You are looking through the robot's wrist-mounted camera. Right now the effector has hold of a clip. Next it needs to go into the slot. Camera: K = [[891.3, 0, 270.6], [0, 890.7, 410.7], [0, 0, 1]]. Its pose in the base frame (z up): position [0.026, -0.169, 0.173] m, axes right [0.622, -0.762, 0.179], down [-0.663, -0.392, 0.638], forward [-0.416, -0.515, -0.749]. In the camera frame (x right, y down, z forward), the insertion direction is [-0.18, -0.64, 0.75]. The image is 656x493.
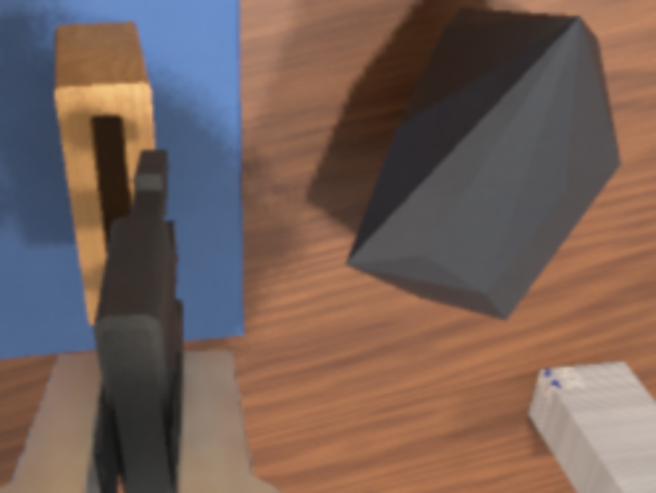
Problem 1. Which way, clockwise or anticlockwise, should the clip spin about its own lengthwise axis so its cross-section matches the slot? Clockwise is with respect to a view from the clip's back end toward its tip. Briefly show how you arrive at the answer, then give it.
Across its tip, its midline runs from [150, 238] to [176, 237]
Matched to the slot, that would run from [150, 238] to [176, 238]
So it's rolled about 2° anticlockwise
Final answer: Clockwise

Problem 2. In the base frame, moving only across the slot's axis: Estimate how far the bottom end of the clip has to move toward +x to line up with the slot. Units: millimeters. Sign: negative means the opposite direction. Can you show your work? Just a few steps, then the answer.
Move to the right ≈ -7.0 mm, along [0.66, -0.75, 0.00]
Move further from the camera ≈ 0.0 mm, along [-0.75, -0.66, 0.00]
x: -7.0 × 0.66 + 0.0 × -0.75 = -4.6 mm
Final answer: -4.6

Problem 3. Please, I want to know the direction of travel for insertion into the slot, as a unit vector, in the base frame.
[0.00, 0.00, -1.00]

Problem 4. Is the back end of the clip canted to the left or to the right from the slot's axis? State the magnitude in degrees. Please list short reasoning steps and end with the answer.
Tip at [163, 238]
50 mm back along its center line: [145, 447]
If it were straight, that would be at [200, 443]
The difference has a component of 54.9 px to the left
At about 8.44 px/mm, that's 54.9 / 8.44 = 6.5 mm
Its back end leans asin(6.5 / 50) = 7° that way, so its tip points to the right
Final answer: Left, 7 deg

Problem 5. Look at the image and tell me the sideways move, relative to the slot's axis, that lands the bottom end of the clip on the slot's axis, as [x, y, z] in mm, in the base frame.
[-4.6, 5.3, 0.0]

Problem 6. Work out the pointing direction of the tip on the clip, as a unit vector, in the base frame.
[0.08, -0.10, -0.99]

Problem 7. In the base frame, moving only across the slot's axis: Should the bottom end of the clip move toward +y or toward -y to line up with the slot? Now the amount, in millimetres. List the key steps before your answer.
Move to the right ≈ -7.0 mm, along [0.66, -0.75, 0.00]
Move further from the camera ≈ 0.0 mm, along [-0.75, -0.66, 0.00]
y: -7.0 × -0.75 + 0.0 × -0.66 = 5.2 mm
Final answer: +y, 5.2 mm

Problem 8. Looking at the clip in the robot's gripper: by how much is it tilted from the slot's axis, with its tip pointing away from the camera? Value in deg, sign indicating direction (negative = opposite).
0

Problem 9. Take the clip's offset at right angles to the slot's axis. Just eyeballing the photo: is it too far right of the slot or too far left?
It's too far right.

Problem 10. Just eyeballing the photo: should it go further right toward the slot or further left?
It should go further left.
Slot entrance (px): [116, 215]
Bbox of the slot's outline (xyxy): [88, 113, 141, 303]
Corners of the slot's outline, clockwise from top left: [88, 115], [122, 113], [141, 300], [111, 303]
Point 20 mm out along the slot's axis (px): [123, 277]
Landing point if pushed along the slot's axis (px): [158, 210]
